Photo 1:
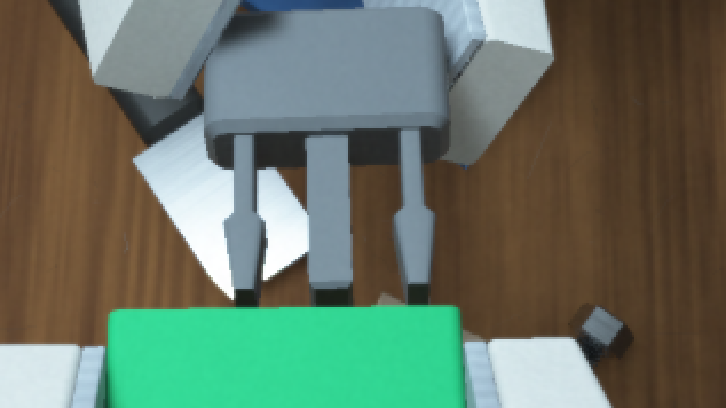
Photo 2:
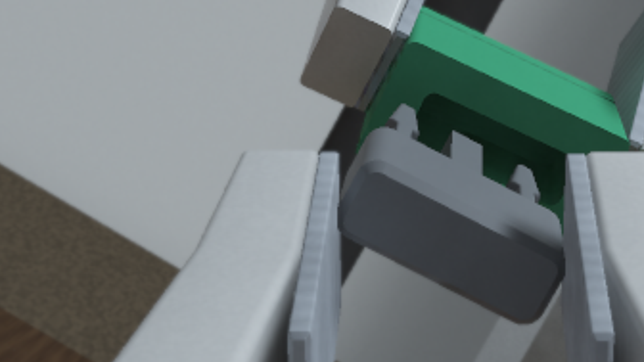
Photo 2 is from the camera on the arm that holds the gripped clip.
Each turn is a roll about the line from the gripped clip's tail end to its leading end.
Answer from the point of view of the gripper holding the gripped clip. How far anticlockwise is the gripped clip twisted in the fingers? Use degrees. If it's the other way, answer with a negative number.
-28

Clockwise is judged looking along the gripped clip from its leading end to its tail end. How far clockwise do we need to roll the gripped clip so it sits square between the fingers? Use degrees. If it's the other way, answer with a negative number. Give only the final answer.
28

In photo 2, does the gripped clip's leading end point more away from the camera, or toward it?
Away

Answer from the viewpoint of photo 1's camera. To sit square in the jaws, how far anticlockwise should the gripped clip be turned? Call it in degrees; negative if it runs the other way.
-28

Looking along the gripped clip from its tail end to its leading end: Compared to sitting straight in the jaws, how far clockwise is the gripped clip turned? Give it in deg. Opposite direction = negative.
28
